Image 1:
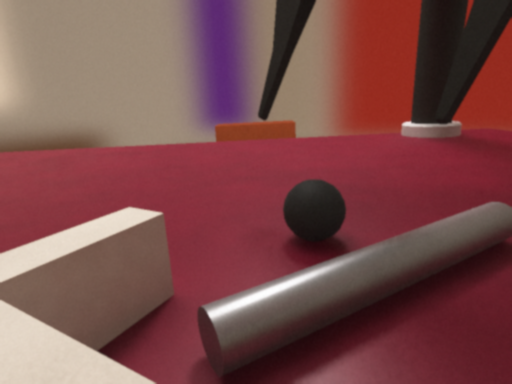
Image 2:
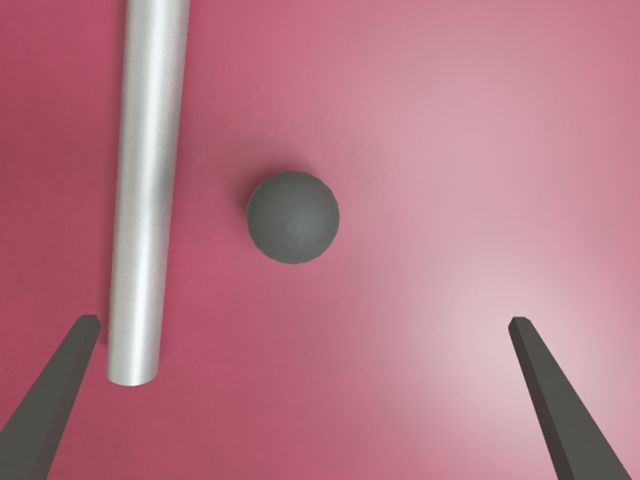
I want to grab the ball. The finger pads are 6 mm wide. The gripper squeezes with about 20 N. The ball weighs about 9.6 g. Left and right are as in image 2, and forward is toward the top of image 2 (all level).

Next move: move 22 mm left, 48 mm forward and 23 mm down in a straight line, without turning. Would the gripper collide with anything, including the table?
No.
